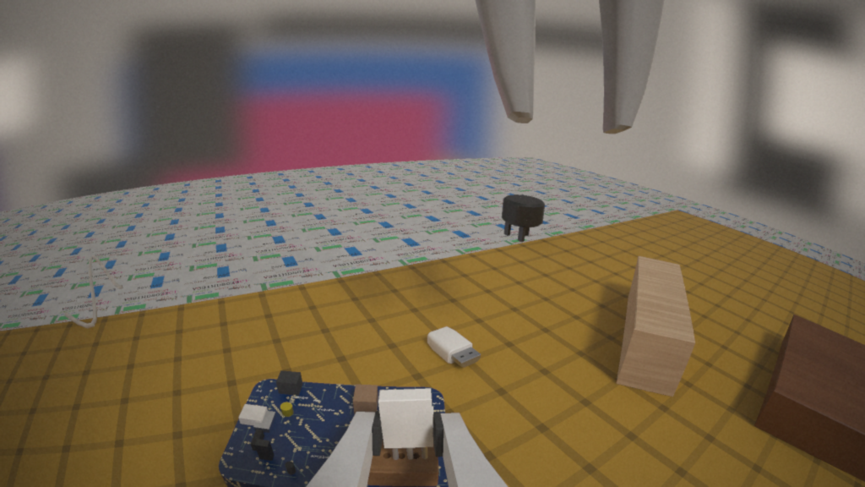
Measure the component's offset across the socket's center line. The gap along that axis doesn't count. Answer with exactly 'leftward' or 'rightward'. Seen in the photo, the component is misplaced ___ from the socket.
rightward
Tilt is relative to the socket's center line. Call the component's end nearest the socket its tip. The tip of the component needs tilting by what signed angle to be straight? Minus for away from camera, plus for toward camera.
-6°
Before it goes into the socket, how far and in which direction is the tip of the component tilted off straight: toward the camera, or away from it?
6° toward the camera
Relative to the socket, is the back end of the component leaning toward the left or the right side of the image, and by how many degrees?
Toward the left side, 4 degrees
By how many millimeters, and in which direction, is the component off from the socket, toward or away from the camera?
2.3 mm toward the camera
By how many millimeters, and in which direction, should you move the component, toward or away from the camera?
2.3 mm away from the camera
